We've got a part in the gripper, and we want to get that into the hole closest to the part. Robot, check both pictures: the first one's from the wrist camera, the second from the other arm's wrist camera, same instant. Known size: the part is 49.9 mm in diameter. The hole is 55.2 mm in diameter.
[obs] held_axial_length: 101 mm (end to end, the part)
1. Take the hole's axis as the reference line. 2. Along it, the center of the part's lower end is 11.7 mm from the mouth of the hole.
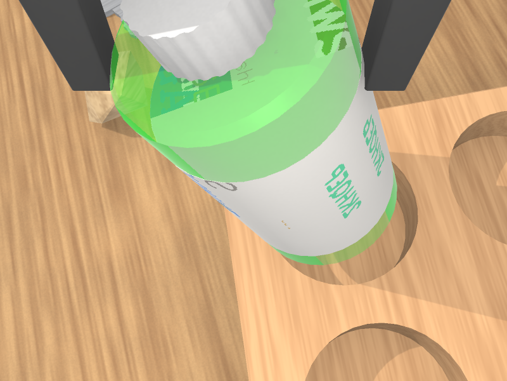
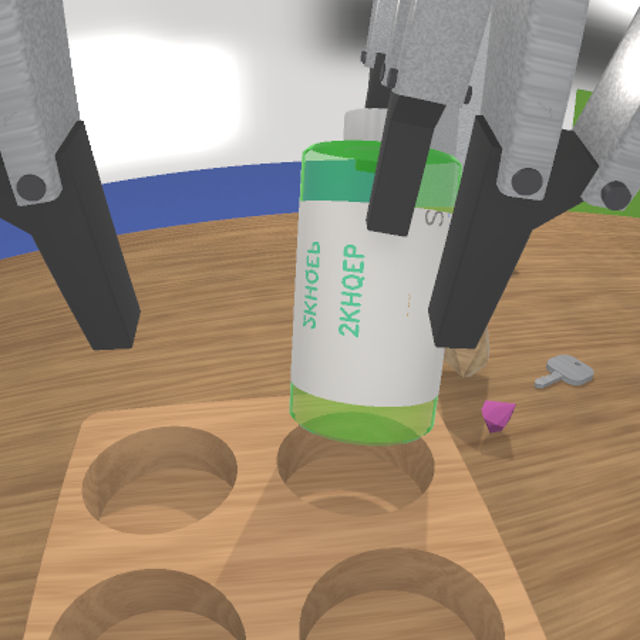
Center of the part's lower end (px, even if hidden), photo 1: [323, 195]
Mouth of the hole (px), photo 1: [340, 209]
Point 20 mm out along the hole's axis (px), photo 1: [345, 190]
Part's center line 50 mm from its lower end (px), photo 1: [278, 125]
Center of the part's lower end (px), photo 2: [361, 419]
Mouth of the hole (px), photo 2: [356, 458]
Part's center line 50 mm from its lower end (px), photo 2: [374, 273]
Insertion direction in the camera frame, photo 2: [0.01, 0.76, 0.65]
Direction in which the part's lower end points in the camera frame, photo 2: [-0.05, 0.91, 0.41]
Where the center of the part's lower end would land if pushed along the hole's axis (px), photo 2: [359, 445]
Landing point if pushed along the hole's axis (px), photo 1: [321, 206]
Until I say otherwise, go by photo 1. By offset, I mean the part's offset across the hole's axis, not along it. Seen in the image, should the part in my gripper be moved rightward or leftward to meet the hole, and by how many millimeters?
Rightward, 7 mm
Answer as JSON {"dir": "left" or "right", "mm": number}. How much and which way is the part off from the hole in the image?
{"dir": "left", "mm": 7}
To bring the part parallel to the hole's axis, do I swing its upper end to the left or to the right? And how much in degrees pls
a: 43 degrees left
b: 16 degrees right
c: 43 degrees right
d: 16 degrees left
b
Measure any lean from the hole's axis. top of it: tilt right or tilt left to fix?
right
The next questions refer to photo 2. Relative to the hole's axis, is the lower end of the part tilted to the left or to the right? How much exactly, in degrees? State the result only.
Left, 1 degree
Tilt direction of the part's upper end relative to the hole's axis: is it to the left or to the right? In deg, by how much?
Right, 1 degree
